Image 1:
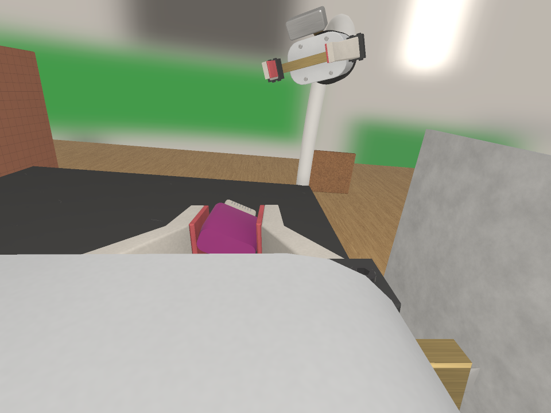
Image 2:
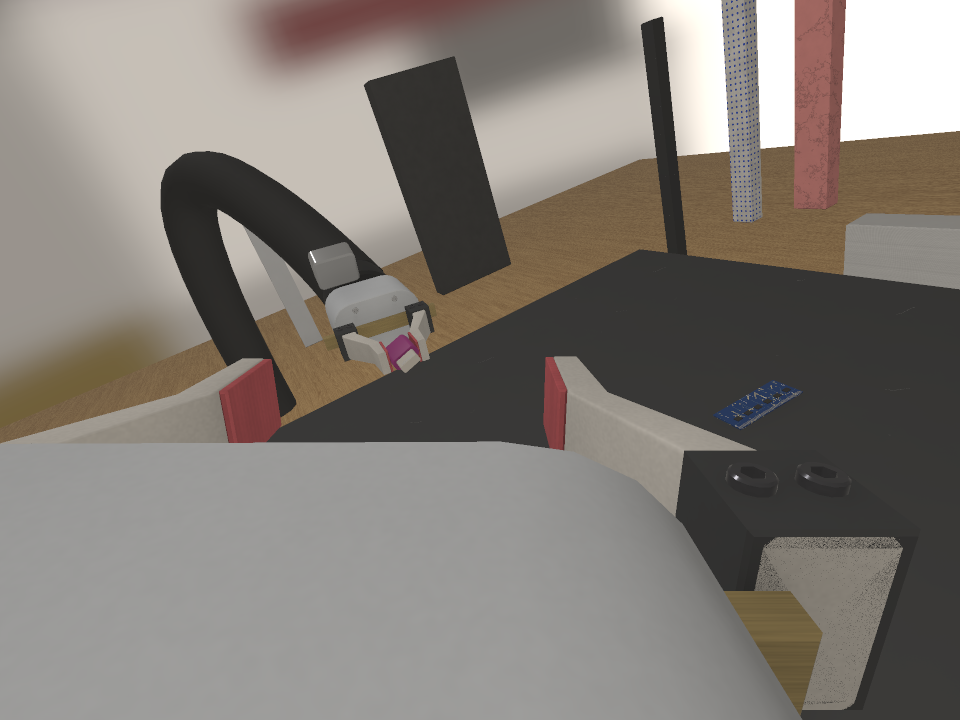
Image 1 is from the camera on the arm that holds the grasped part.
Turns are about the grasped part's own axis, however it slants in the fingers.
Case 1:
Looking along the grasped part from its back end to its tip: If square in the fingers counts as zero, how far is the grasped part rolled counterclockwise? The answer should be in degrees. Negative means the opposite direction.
-25
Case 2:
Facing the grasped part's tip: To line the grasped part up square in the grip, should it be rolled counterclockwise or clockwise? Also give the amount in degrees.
clockwise, 25 deg
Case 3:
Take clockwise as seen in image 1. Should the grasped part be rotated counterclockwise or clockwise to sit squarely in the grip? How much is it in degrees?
counterclockwise, 25 deg
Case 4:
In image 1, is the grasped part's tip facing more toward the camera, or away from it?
away
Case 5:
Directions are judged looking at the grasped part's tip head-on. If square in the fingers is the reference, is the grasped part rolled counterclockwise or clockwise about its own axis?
counterclockwise
